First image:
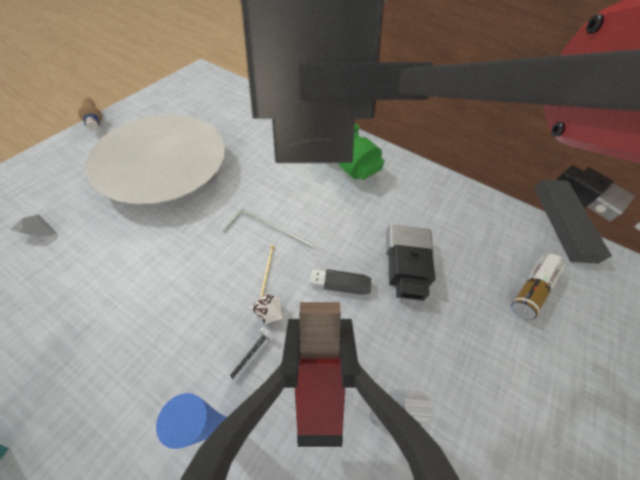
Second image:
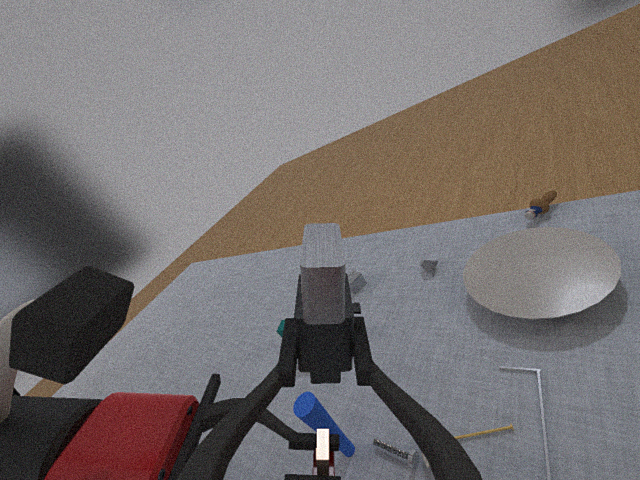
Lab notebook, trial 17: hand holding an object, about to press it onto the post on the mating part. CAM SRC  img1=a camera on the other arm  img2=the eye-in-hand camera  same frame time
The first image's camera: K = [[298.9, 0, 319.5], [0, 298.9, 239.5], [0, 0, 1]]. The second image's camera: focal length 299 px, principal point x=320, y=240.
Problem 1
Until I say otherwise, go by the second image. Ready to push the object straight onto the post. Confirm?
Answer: No. Shift the object 2.5 mm left and 1.8 mm to the near side. Then slide it straight on.
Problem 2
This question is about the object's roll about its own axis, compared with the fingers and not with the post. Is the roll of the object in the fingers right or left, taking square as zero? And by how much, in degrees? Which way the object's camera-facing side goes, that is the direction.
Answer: 0°
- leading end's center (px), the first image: x=313, y=158
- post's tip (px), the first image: x=320, y=307
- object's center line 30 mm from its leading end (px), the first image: x=313, y=44
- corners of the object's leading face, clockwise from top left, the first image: x=279, y=153, x=348, y=153, x=353, y=163, x=274, y=163
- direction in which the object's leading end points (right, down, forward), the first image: [0.00, 0.88, 0.47]
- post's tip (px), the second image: x=322, y=443
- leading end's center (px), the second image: x=325, y=363
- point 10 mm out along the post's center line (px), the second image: x=322, y=431
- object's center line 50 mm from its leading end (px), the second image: x=322, y=271
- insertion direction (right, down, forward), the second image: [0.03, 0.91, 0.42]
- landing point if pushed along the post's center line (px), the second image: x=327, y=440
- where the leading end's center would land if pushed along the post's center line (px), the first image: x=315, y=303
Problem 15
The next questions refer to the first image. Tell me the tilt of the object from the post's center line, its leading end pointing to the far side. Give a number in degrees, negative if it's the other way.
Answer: 0
